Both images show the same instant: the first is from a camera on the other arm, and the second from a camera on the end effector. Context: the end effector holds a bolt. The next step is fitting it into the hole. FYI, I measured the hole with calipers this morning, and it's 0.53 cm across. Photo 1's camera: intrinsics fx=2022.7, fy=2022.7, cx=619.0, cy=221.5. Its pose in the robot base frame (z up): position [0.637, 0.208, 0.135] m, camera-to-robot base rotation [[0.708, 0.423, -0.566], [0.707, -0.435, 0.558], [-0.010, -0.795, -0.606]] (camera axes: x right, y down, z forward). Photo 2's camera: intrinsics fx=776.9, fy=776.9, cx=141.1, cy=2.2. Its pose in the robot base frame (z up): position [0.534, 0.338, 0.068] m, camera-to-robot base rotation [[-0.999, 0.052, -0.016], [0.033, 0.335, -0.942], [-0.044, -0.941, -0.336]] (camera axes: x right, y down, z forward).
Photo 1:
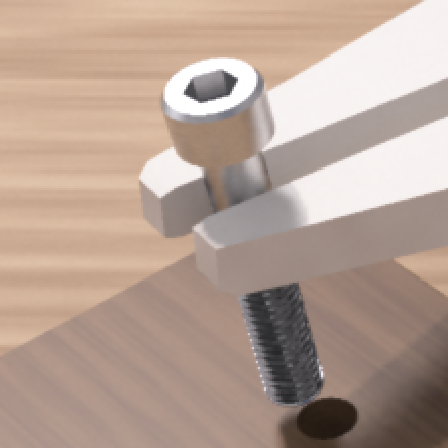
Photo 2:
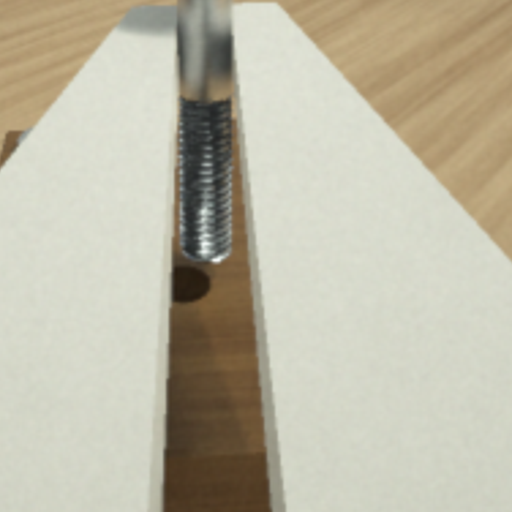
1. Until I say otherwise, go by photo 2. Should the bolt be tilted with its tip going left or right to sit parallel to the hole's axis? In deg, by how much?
right, 1°
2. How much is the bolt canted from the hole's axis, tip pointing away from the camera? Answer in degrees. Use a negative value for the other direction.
-6
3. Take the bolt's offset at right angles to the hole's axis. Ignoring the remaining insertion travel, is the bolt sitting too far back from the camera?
Yes.
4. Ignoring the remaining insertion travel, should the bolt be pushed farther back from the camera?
No.
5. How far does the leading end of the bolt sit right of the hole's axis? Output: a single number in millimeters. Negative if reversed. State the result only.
+2.2
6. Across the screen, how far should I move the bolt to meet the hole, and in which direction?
2.2 mm to the left
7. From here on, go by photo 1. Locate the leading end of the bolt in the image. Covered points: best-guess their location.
(295, 387)
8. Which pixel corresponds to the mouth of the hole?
(327, 417)
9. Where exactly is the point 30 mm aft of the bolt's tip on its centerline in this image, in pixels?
(215, 101)
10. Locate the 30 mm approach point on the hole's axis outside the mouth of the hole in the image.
(288, 124)
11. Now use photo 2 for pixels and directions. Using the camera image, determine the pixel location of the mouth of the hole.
(183, 283)
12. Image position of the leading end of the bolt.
(206, 249)
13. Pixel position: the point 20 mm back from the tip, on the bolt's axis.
(205, 47)
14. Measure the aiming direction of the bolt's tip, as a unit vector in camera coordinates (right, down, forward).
[0.02, 0.97, 0.24]
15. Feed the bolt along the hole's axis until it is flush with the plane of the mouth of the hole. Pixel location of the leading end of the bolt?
(206, 274)
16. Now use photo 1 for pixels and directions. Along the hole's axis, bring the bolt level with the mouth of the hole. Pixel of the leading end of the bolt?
(299, 411)
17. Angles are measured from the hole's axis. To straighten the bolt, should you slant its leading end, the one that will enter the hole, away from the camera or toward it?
toward
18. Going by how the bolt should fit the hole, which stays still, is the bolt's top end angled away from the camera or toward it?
The top end is angled 2 degrees toward the camera.
